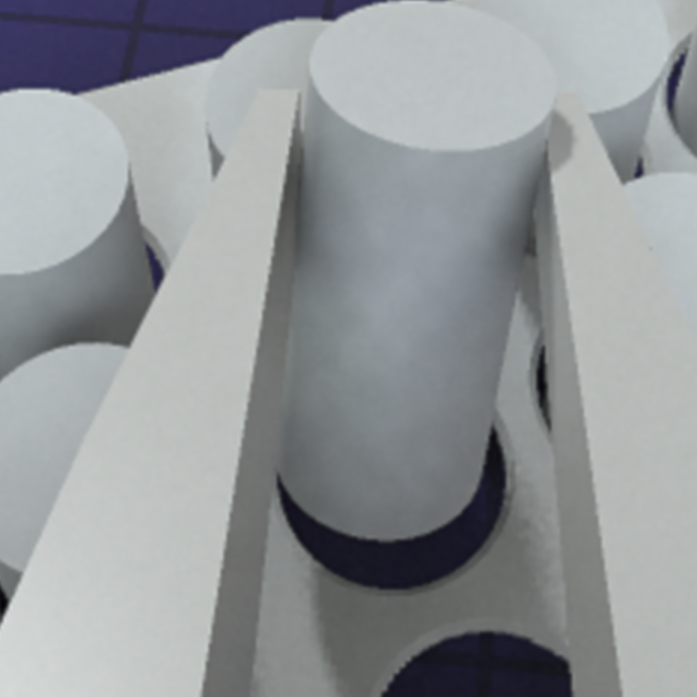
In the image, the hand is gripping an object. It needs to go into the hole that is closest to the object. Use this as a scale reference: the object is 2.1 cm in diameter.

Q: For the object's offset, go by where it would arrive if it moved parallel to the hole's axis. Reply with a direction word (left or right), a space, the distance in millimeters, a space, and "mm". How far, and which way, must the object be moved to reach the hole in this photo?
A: right 1.6 mm

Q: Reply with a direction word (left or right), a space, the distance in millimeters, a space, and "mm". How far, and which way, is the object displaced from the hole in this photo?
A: left 1.6 mm

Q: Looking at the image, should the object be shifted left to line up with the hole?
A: No

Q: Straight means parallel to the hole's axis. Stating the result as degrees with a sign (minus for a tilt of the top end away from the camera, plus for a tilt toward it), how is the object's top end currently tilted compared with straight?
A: -19°

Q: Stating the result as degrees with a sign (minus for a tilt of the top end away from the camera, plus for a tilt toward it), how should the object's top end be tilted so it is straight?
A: +19°

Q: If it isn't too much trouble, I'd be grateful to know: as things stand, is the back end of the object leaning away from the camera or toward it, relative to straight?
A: Away

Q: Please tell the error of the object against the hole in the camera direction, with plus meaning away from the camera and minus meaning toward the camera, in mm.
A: -1.5 mm

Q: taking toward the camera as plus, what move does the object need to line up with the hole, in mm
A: -1.5 mm

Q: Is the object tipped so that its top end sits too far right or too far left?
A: right
